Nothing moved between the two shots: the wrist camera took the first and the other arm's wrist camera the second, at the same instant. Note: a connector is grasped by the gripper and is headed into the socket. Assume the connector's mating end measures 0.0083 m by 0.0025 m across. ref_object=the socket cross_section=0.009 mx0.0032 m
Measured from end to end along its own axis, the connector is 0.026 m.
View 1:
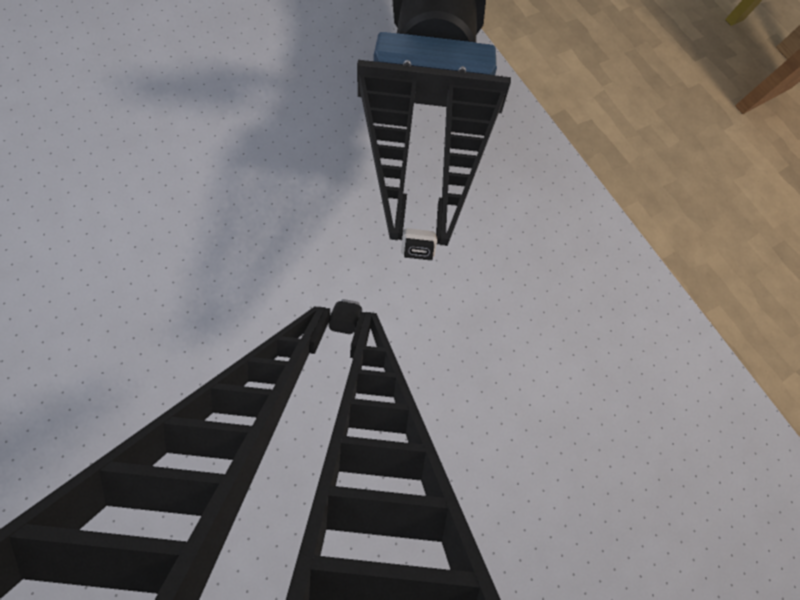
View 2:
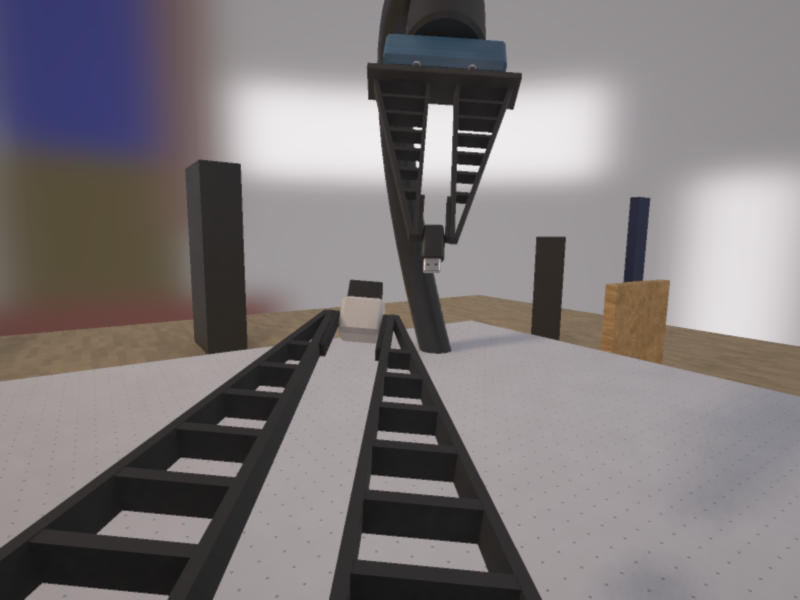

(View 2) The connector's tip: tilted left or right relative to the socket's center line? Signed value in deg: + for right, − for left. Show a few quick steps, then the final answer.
Tip at [431, 271]
20 mm back along its center line: [433, 237]
If it were straight, that would be at [433, 238]
The difference has a component of 0.5 px left
At about 2.04 px/mm, that's 0.5 / 2.04 = 0.2 mm
Its rear end leans asin(0.2 / 20) = 1° that way, so its tip points right
Final answer: 1

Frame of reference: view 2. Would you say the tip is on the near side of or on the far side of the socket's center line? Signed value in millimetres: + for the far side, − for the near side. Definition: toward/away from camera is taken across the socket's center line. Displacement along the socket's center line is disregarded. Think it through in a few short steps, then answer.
View 2: tip at [431, 271], socket at [366, 285]
View 1: tip at [350, 302], socket at [419, 251]
Let g be the gap along the axis, d the offset away from view 2's camera, and s the offset to the right in view 2
s ≈ 27.5 mm
In view 2 it looks 10.6 mm out along the axis: 0.84 g - 0.54 d + 0.05 s = 10.6
In view 1 it looks 20.3 mm out along the axis: 0.26 g + 0.96 d - 0.12 s = 20.3
Solving: g = 22.8 mm, d = 18.4 mm
Final answer: 18.4

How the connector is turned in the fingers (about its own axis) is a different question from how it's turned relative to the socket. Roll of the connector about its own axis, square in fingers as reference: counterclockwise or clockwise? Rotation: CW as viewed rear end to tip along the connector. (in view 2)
clockwise

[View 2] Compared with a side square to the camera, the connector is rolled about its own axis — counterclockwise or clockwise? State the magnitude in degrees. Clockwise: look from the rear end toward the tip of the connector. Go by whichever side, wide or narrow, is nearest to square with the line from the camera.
clockwise, 2 deg

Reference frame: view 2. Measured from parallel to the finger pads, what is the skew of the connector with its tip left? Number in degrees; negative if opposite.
-1

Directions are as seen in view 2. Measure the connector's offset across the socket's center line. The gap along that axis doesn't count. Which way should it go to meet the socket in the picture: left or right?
Left
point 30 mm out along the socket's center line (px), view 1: [419, 271]
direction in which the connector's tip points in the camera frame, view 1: [0.02, -0.33, 0.94]
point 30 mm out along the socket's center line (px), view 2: [375, 228]
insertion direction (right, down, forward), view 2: [-0.08, 0.85, -0.52]
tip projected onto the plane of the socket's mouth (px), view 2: [429, 314]
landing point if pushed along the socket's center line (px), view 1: [357, 285]
